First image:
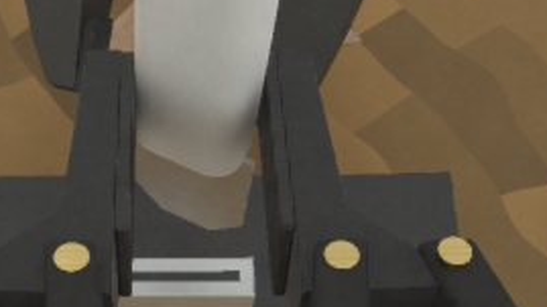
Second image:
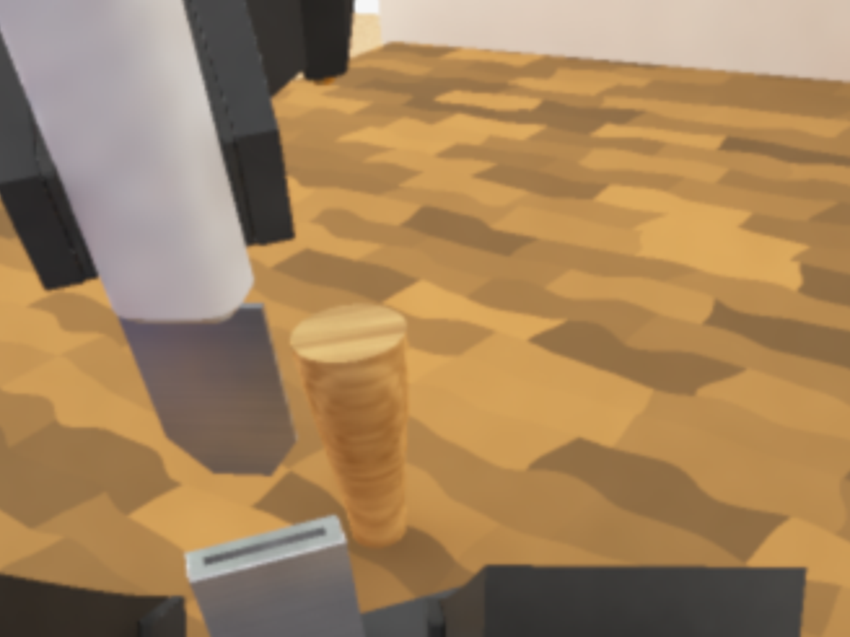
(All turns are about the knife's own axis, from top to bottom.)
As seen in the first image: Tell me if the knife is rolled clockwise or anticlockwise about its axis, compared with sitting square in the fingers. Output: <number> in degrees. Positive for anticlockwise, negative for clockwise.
-26.5
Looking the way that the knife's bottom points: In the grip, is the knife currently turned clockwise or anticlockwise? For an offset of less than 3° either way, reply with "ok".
clockwise
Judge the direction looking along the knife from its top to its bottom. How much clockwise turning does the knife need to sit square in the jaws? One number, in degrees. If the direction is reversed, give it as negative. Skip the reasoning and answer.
-26.5
